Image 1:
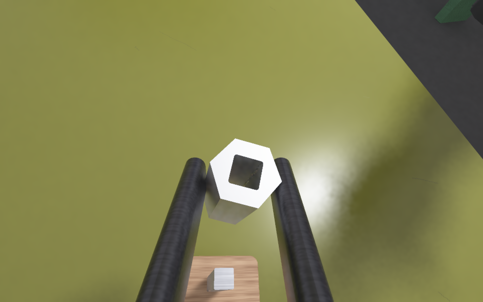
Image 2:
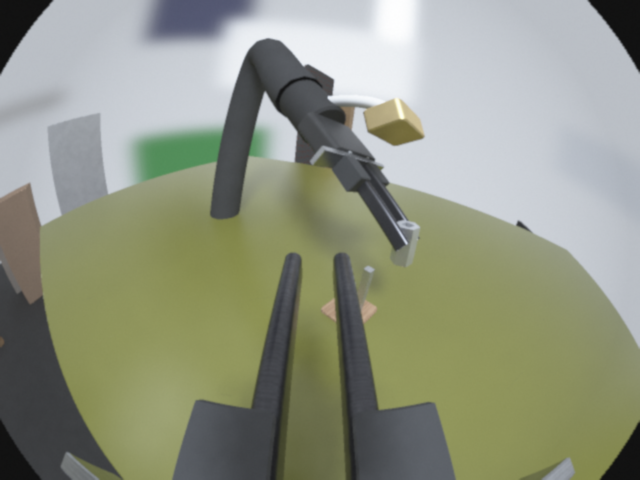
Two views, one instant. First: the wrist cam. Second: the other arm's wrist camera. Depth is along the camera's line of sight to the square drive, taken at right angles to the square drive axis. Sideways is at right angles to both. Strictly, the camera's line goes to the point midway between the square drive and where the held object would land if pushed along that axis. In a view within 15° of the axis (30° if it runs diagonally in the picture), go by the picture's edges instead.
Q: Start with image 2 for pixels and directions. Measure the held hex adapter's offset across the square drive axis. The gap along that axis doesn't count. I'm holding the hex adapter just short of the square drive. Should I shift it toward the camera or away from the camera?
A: I should shift it away from the camera.
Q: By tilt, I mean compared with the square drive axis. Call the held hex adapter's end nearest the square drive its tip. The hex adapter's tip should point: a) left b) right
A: a
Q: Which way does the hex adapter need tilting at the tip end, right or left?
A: Left
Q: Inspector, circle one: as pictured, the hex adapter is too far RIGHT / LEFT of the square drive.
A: Right
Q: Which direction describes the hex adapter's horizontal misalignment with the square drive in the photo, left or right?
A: Right
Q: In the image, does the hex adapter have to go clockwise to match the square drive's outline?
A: No.
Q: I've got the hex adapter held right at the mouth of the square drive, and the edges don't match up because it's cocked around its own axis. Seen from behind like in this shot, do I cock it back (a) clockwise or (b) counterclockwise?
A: b
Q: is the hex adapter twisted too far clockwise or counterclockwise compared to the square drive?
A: clockwise
